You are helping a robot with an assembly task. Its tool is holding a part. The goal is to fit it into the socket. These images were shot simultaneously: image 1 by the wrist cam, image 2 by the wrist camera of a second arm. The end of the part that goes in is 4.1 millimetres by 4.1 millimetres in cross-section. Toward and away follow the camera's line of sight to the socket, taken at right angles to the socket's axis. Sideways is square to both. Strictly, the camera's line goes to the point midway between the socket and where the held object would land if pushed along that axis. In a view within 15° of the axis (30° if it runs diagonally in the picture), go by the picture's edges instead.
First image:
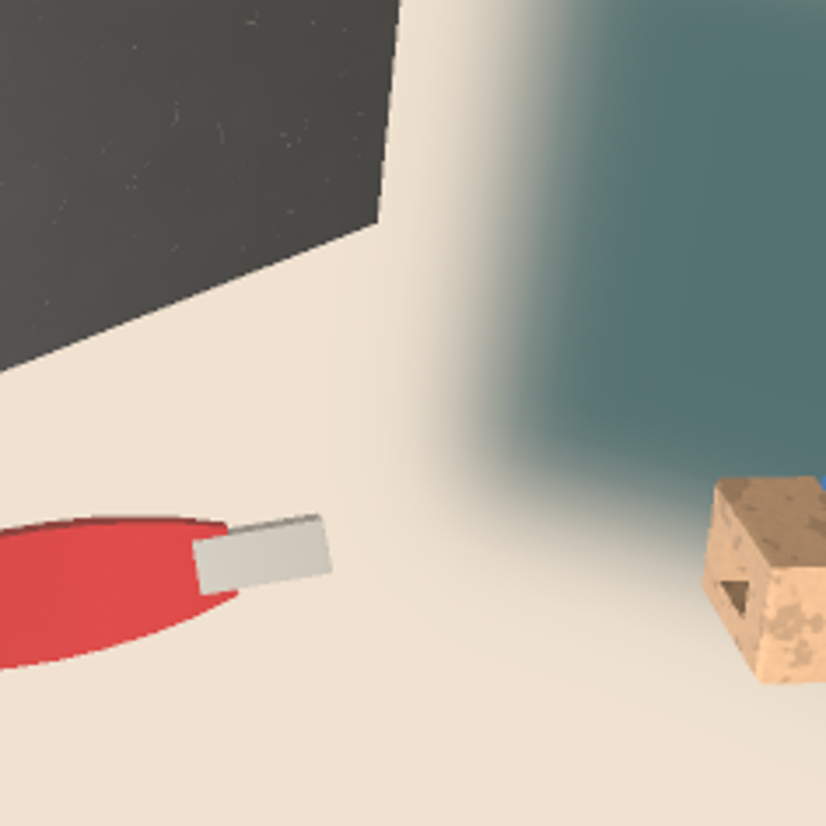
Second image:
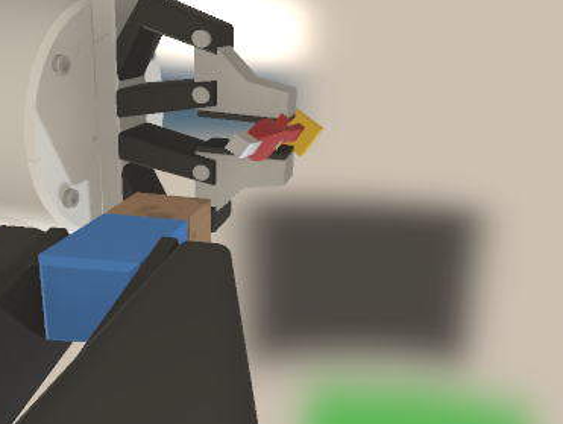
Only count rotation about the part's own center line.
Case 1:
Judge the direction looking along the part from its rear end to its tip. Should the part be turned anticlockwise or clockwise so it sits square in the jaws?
Clockwise

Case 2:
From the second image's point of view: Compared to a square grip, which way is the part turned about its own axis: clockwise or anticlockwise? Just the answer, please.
Clockwise
